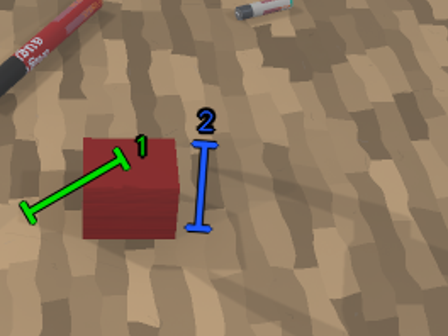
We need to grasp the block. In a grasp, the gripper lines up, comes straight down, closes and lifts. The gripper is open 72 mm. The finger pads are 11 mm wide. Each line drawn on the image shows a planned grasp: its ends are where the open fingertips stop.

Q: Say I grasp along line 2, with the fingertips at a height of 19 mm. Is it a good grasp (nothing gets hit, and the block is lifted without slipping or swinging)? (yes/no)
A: no
